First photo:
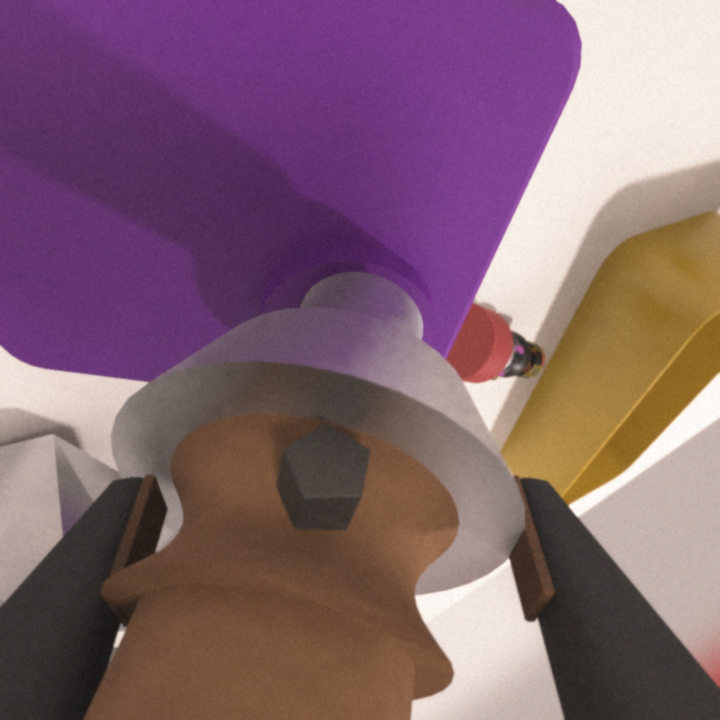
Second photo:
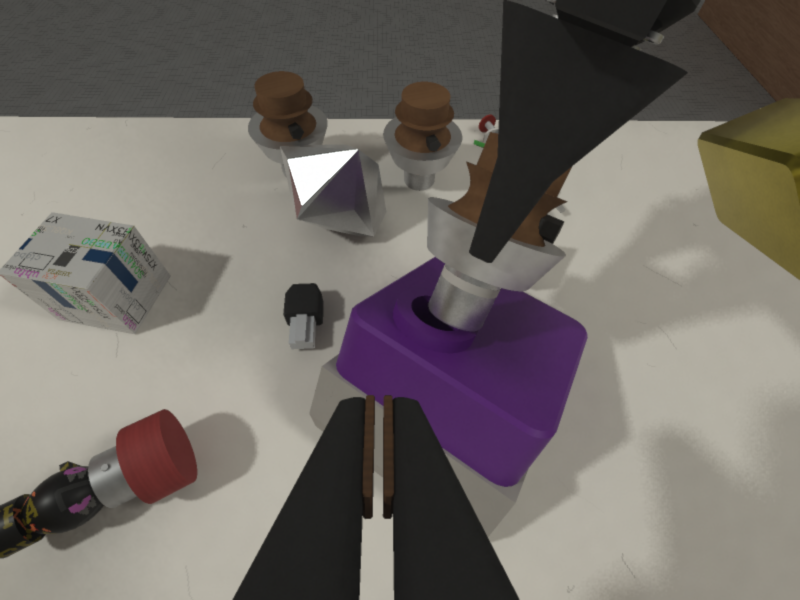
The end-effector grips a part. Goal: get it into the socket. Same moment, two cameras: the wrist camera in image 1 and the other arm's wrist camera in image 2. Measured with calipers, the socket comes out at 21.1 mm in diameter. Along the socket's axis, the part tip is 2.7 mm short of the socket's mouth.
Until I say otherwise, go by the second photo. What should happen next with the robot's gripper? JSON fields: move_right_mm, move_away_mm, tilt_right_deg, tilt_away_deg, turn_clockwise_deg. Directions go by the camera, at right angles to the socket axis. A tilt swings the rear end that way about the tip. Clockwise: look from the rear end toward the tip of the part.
{"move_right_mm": -5.9, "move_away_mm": 2.4, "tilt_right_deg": 0, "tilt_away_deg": -11, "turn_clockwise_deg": 0}
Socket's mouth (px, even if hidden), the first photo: x=347, y=337
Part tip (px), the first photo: x=361, y=321
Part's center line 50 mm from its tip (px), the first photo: x=275, y=643
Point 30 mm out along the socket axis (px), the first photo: x=349, y=482
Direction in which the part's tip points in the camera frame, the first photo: [0.17, -0.68, 0.71]
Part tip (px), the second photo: x=454, y=316
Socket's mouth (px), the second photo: x=438, y=312
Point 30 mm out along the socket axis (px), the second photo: x=468, y=241
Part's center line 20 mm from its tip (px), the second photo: x=477, y=266
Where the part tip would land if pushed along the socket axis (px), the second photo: x=451, y=322
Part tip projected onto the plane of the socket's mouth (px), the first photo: x=361, y=311
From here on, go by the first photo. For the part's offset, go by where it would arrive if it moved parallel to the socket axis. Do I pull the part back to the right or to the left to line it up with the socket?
left
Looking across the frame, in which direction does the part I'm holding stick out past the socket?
To the right.
